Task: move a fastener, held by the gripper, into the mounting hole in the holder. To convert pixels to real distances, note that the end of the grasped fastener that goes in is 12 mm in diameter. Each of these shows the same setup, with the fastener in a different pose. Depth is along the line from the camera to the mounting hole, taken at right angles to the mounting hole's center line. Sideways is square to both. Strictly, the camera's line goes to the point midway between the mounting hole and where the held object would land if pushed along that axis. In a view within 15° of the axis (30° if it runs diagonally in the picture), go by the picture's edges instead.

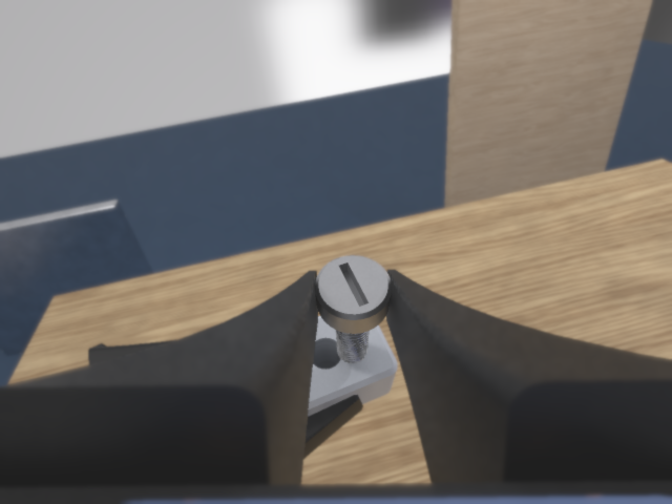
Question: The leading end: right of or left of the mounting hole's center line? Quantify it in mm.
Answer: Right, 10.2 mm
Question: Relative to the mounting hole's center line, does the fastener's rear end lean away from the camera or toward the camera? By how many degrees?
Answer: Away, 2.3°
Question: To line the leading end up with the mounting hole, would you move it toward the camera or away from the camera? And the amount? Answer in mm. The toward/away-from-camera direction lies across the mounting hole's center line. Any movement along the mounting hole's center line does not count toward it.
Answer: 0.0 mm
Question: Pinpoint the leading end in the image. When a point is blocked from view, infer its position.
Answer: (352, 349)
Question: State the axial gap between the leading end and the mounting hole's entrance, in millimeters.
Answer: 3.2 mm

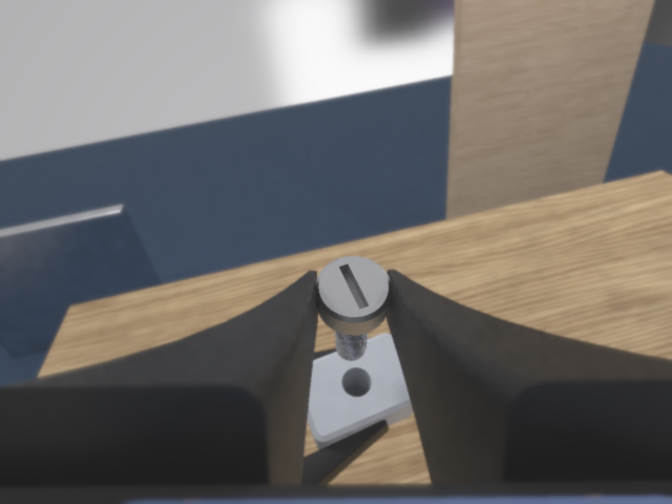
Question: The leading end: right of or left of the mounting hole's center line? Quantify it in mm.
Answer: Left, 3.2 mm
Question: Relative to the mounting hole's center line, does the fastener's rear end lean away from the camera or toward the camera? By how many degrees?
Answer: 0.0°
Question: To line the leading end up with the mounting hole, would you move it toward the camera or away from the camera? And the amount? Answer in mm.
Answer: Toward, 4.4 mm
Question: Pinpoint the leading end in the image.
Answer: (350, 346)
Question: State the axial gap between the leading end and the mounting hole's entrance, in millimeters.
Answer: 27.2 mm

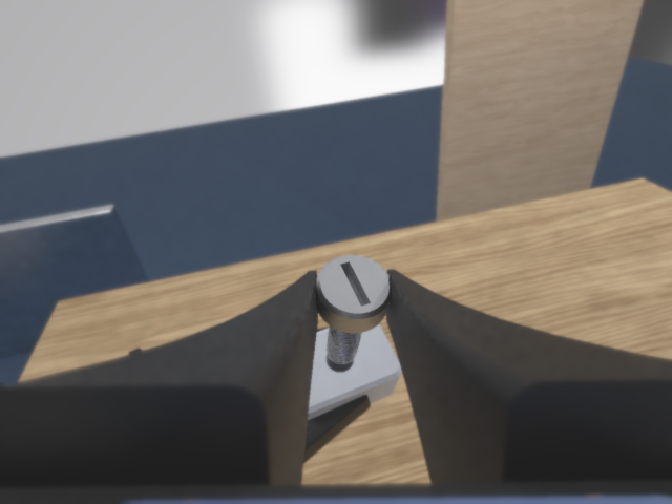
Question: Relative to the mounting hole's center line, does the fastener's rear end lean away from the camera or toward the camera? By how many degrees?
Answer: Away, 2.4°
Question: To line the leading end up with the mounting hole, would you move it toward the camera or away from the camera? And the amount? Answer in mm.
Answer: Away, 8.6 mm
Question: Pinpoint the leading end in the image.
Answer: (341, 350)
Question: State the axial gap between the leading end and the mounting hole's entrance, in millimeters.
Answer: 29.3 mm

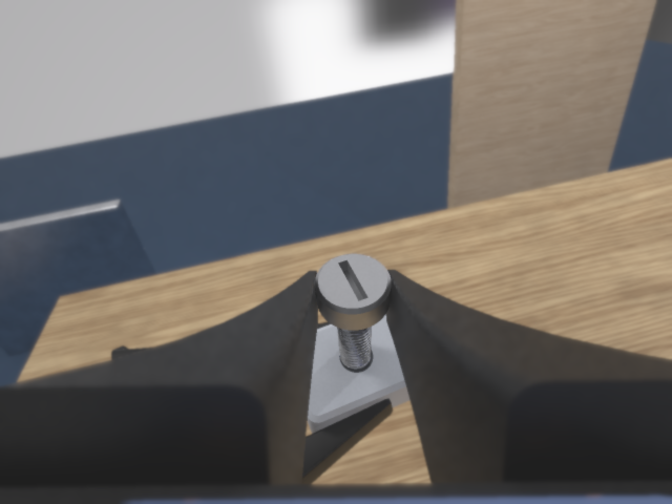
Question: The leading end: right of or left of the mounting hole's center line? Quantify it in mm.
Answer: Left, 0.3 mm
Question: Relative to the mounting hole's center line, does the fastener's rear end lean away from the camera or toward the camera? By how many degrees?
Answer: Away, 6.6°
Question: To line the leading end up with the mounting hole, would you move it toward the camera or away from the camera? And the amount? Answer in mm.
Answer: 0.0 mm
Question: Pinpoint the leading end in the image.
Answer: (355, 355)
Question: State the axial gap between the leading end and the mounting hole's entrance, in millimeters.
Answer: 0.8 mm

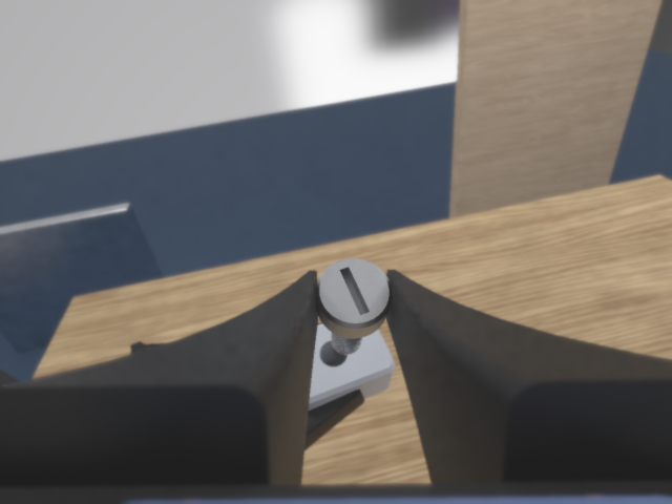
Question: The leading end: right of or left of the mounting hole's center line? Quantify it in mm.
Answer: Right, 5.3 mm
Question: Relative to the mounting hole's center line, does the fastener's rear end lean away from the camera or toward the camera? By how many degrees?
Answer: Toward, 5.7°
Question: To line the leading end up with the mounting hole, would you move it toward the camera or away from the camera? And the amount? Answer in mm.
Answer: Away, 6.9 mm
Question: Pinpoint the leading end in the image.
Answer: (346, 340)
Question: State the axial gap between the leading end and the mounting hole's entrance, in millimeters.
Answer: 29.5 mm

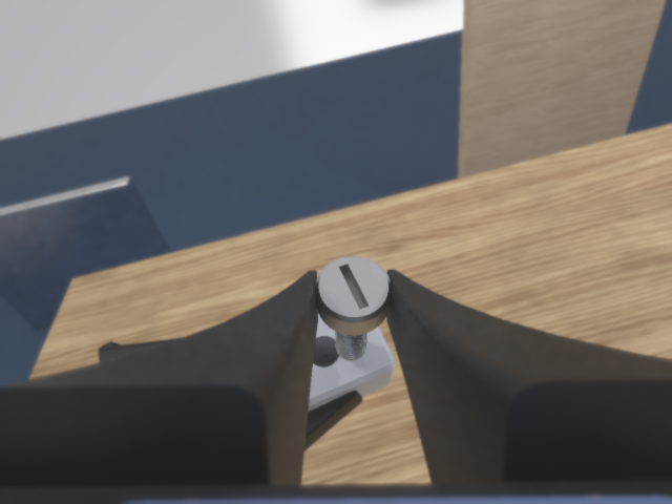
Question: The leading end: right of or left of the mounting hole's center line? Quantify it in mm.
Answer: Right, 10.6 mm
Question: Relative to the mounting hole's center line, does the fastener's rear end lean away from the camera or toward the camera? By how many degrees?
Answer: Away, 4.0°
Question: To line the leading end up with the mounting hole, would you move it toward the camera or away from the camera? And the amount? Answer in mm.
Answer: Away, 2.1 mm
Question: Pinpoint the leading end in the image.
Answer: (350, 346)
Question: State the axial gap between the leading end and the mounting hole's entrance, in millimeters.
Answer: 5.9 mm

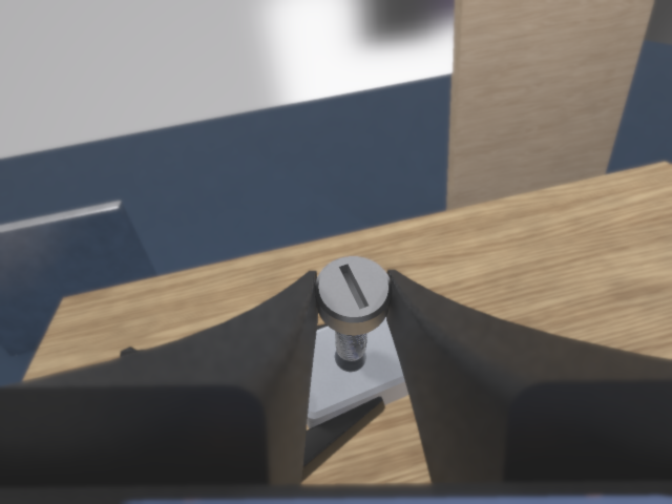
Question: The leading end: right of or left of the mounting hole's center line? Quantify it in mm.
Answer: 0.0 mm
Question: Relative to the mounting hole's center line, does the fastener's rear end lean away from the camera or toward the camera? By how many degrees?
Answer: 0.0°
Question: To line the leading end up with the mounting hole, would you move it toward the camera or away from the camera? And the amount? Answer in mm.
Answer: 0.0 mm
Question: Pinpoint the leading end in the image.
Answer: (350, 346)
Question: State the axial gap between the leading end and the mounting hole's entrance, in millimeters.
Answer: 10.0 mm

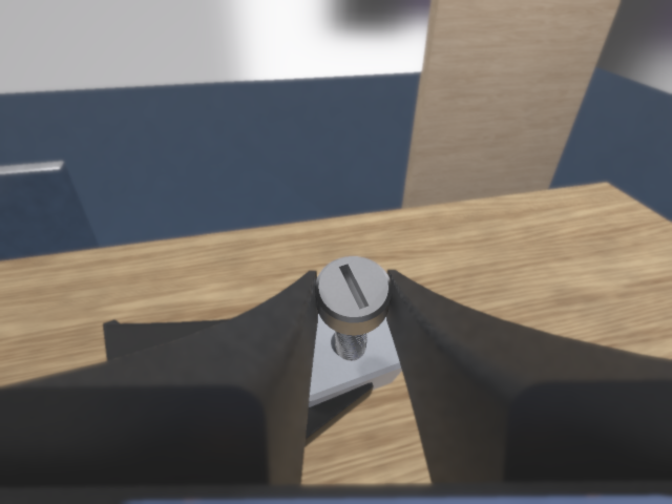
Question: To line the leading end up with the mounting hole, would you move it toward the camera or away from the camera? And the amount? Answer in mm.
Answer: Away, 5.9 mm
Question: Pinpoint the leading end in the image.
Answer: (350, 346)
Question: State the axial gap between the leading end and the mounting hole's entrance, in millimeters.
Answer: 12.5 mm
